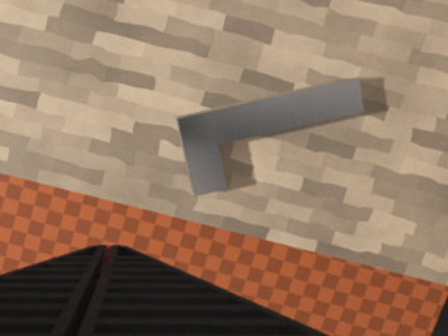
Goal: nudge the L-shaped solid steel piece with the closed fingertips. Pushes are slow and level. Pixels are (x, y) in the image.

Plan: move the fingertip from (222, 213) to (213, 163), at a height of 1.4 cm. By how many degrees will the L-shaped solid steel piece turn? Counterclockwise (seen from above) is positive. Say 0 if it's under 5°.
-15
